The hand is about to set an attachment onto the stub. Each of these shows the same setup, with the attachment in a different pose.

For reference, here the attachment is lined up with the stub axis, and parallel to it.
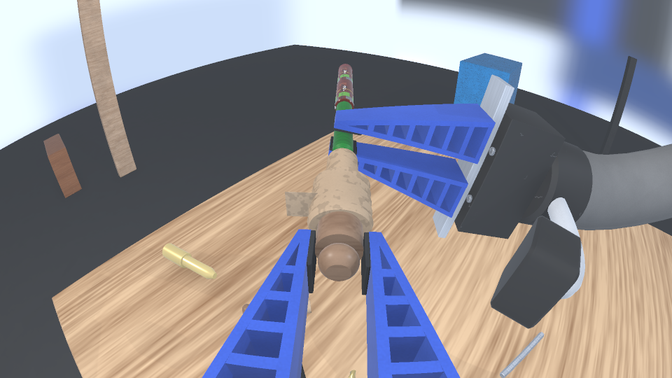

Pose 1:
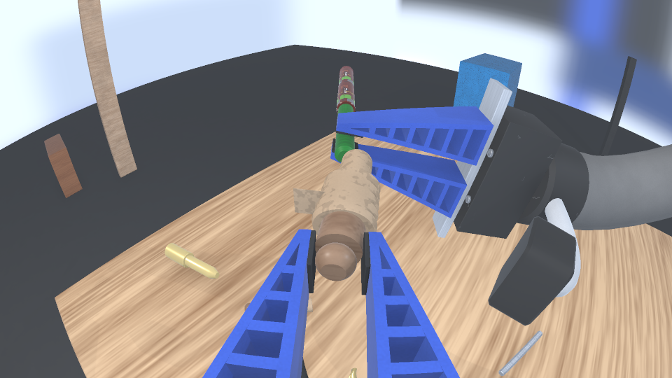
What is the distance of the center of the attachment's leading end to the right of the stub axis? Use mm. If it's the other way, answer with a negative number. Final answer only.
6
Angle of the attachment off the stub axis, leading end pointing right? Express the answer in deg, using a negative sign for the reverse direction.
7
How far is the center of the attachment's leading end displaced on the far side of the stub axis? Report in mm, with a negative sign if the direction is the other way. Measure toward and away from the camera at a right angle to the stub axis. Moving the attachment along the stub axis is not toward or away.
-3

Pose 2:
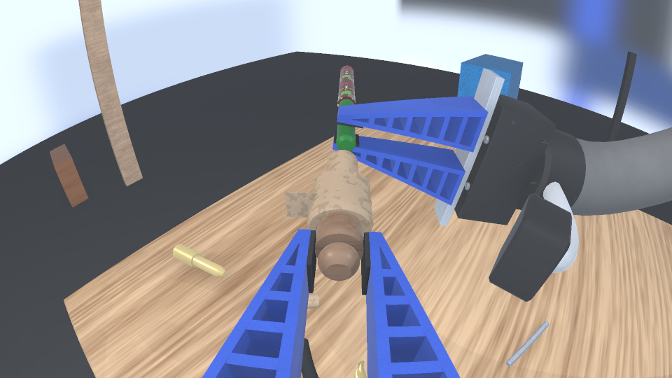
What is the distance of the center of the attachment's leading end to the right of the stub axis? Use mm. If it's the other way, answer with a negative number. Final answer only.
-2
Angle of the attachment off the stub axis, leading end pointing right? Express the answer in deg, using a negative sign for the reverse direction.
0
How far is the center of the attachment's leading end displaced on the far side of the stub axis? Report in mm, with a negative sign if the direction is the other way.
0

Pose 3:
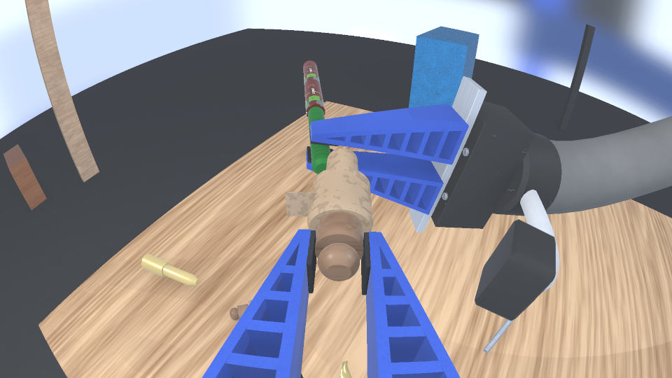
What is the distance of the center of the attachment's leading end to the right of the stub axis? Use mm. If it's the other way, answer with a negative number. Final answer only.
10
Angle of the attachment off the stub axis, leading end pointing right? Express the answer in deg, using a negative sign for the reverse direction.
7
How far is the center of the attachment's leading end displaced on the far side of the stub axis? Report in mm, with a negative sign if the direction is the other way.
-6

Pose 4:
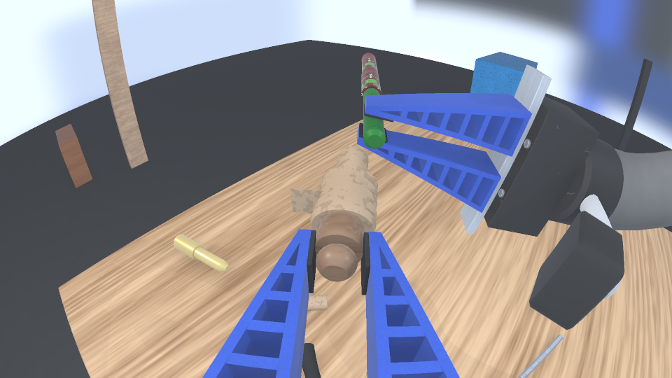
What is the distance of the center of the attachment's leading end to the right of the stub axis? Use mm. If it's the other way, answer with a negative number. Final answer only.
-10
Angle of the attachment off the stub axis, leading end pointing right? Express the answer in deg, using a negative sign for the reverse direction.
3
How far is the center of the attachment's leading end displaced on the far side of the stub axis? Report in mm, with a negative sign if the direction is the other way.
9

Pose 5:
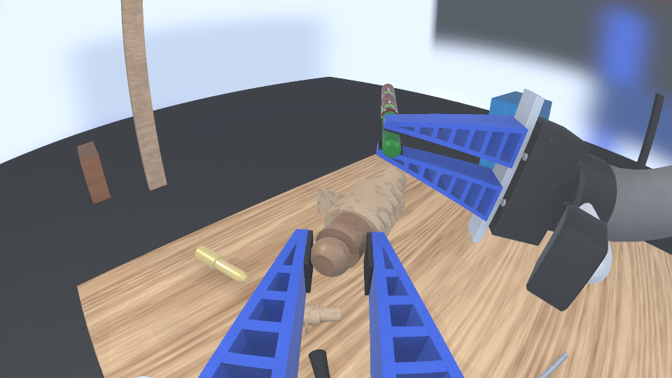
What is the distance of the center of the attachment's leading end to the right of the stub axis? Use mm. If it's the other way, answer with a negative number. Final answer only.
0
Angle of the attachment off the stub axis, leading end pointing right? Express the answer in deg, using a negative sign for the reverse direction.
19
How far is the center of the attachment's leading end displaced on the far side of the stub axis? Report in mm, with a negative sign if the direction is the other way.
5

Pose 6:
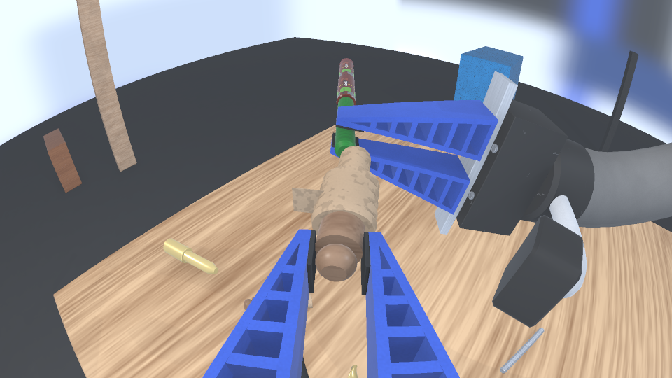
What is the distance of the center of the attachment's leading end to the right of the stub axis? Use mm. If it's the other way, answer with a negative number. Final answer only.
5
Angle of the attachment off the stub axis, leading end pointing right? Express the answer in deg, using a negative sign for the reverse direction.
6

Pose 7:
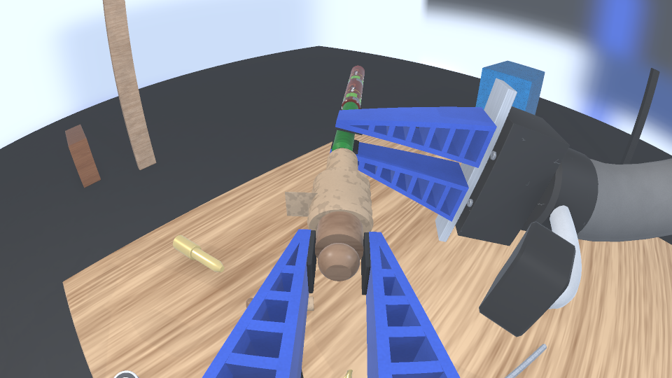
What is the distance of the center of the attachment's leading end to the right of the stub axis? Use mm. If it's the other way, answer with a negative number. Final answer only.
1
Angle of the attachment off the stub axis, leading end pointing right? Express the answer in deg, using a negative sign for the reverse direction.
-4
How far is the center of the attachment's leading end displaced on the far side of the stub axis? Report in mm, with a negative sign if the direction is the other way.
-1
